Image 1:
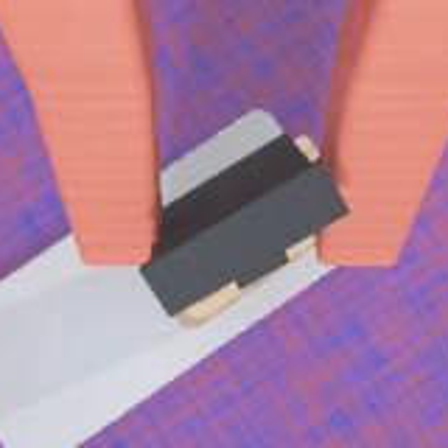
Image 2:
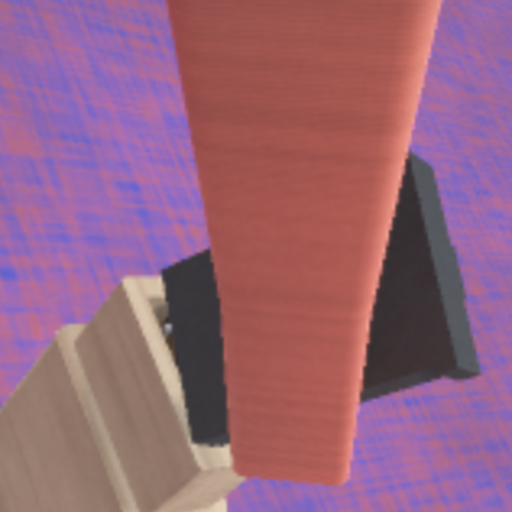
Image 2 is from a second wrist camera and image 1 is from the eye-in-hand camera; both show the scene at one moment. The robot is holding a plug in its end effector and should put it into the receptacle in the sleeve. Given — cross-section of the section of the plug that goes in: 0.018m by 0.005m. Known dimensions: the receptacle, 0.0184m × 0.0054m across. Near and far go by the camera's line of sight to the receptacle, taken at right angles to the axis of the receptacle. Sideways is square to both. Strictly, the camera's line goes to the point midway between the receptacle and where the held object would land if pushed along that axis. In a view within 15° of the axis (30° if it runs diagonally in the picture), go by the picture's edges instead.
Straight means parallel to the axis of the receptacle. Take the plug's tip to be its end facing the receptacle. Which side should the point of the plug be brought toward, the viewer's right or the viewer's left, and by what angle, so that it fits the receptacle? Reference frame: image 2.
The viewer's right, 21°

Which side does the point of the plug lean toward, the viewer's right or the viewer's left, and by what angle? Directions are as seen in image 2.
The viewer's left, 21°

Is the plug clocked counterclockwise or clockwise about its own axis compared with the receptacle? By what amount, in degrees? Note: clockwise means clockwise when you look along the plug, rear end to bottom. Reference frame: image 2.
3 degrees clockwise

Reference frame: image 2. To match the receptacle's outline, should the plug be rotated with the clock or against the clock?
against

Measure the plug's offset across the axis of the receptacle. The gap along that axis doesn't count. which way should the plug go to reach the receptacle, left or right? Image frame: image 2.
right

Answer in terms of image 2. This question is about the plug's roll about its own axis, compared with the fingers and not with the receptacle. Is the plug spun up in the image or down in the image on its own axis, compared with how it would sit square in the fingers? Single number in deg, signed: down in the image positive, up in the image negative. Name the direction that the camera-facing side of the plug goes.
32

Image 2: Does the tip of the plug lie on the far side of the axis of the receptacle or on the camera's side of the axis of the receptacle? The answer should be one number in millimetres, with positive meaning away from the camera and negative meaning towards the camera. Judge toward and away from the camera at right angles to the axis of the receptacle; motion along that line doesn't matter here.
-4

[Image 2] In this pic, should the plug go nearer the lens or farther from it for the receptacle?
Farther
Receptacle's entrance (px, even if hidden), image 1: [254, 215]
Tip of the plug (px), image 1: [231, 188]
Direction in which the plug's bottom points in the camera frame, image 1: [0.00, -0.34, 0.94]
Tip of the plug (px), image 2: [189, 359]
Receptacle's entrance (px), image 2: [197, 368]
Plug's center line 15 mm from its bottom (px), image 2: [316, 311]
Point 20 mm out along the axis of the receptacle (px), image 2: [308, 255]
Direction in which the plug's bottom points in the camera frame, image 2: [-0.82, 0.25, 0.52]
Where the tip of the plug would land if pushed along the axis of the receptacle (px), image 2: [170, 379]
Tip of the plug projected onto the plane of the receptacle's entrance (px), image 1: [229, 194]
